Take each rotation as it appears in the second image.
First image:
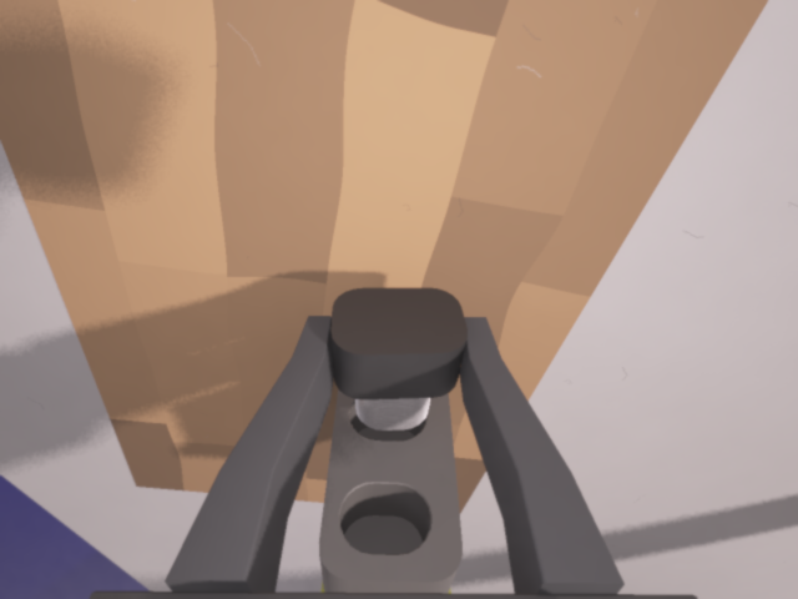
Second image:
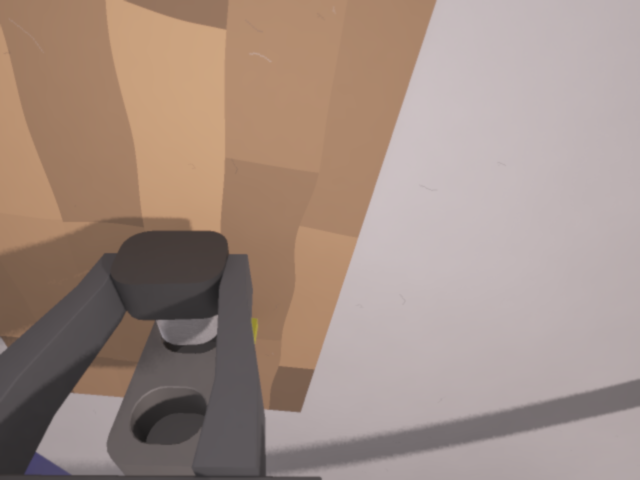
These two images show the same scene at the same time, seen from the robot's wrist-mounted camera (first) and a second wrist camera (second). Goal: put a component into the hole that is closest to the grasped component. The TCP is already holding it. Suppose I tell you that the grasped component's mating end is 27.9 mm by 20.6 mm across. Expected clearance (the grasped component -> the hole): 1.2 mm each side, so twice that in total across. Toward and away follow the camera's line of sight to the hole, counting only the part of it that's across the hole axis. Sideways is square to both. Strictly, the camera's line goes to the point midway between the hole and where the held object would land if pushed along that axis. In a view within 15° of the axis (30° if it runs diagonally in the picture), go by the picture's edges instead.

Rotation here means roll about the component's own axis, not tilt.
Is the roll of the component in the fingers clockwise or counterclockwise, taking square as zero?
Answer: Counterclockwise
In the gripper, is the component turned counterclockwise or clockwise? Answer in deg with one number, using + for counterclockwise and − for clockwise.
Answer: 5
